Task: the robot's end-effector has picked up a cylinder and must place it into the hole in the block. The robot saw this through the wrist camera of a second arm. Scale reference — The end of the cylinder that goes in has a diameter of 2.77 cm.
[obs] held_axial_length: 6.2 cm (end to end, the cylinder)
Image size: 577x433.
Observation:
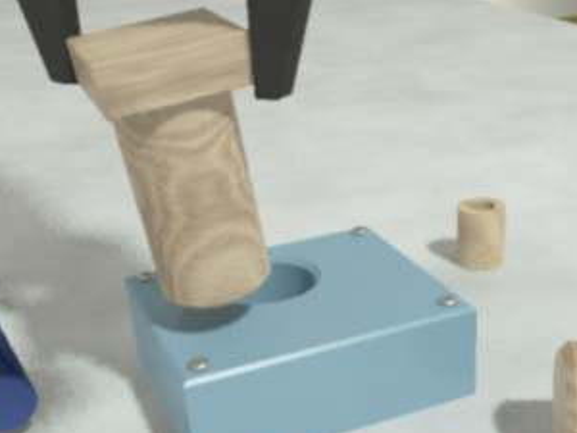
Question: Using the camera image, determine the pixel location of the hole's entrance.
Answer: [263, 278]
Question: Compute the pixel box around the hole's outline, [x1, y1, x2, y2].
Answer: [211, 257, 315, 301]
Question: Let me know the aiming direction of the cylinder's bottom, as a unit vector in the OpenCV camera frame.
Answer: [0.13, 0.83, 0.55]
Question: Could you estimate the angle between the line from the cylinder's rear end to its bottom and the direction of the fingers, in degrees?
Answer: 9°
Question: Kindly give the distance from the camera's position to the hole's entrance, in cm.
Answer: 25.3 cm
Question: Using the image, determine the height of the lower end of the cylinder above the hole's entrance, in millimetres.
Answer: 10 mm
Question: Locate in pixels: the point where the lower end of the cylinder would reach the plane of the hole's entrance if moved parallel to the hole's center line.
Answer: [223, 319]
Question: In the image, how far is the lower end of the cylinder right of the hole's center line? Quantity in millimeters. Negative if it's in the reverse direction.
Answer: -12
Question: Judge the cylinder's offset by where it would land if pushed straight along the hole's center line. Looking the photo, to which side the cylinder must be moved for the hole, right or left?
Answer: Right
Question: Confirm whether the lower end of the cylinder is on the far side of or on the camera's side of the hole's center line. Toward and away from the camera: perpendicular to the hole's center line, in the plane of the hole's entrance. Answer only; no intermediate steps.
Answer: Camera's side
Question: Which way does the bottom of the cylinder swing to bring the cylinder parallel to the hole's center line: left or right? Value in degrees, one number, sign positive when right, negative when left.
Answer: -6
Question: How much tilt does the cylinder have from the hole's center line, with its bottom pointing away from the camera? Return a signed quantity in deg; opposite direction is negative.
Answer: 3
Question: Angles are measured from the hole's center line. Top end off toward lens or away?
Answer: toward
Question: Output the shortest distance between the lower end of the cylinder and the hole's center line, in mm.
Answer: 26 mm
